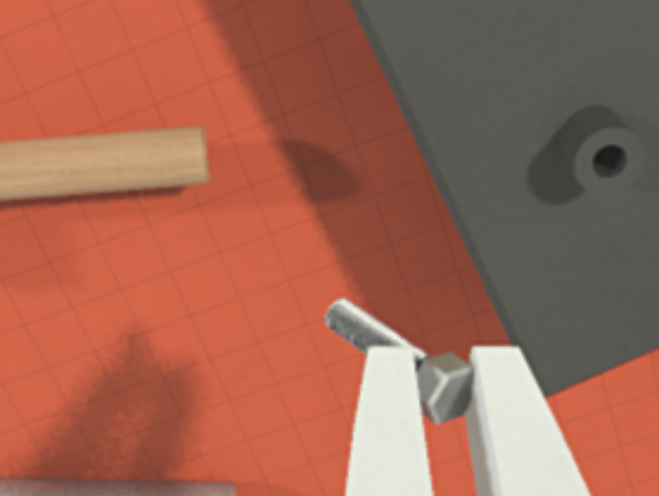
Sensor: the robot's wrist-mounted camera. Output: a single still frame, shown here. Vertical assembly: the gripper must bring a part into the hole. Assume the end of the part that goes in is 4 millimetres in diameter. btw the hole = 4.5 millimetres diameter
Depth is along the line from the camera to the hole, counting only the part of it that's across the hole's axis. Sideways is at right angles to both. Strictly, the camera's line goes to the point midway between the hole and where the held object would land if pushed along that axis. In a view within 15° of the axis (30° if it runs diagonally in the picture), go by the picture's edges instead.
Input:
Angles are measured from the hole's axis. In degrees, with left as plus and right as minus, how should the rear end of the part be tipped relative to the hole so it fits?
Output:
+26°
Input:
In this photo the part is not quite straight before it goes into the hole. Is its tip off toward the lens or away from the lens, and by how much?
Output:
Toward the lens, 19°
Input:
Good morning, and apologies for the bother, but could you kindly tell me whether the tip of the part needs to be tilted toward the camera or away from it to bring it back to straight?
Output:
Away
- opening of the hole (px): (609, 161)
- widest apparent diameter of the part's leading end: 35 px
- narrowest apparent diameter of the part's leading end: 23 px
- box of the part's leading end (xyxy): [324, 298, 351, 329]
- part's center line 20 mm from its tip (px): (451, 394)
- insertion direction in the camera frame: [-0.01, -0.52, 0.85]
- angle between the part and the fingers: 36 degrees
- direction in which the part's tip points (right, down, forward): [-0.54, -0.48, 0.69]
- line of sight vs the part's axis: 47 degrees
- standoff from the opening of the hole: 24.6 mm
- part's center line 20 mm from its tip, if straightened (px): (355, 401)
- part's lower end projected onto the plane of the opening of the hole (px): (321, 231)
